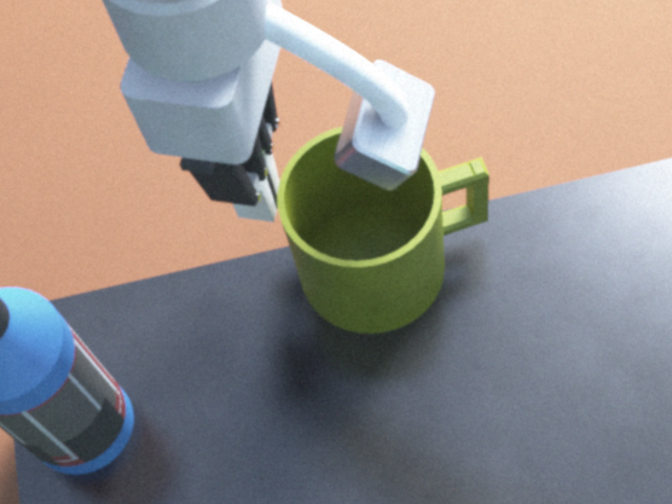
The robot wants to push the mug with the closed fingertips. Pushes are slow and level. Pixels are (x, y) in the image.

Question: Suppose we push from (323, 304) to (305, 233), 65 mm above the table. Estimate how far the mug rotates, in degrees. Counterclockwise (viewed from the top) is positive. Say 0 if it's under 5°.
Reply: -28
